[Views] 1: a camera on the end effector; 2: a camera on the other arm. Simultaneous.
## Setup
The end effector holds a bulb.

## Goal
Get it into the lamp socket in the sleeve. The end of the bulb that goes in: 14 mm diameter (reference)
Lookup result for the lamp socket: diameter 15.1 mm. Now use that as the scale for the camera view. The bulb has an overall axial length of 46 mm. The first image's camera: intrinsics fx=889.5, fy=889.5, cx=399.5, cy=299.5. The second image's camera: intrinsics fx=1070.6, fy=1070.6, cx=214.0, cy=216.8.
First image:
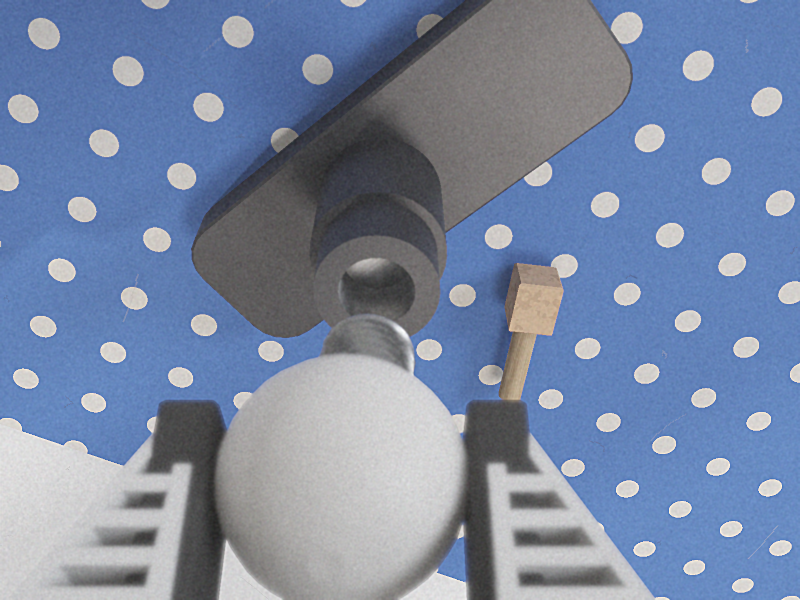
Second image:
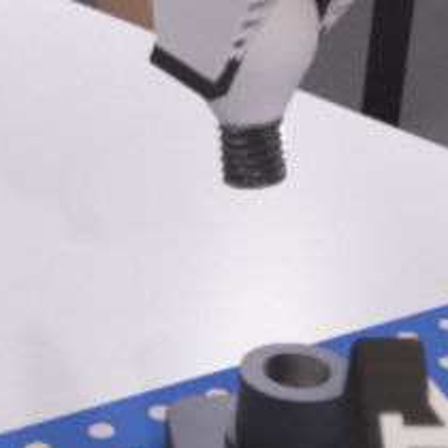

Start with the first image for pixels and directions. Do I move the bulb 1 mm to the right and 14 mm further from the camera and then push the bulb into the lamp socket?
No. Tilt the bulb's rear end 4° to the right and 7° further from the camera, pivoting on its leading end. Then make that move, and guide it straight in.
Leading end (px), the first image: (369, 354)
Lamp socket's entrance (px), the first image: (376, 292)
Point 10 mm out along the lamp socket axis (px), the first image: (375, 320)
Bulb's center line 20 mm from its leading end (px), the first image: (354, 427)
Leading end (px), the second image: (254, 179)
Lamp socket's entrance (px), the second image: (296, 370)
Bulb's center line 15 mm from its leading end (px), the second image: (249, 109)
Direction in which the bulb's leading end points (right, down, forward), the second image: [0.08, 0.93, 0.37]
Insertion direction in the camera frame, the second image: [-0.06, 0.92, 0.38]
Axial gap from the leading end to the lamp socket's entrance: 40 mm
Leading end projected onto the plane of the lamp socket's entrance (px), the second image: (241, 351)
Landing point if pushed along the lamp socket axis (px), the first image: (375, 229)
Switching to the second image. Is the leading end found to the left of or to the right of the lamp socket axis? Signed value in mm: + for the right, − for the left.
-12
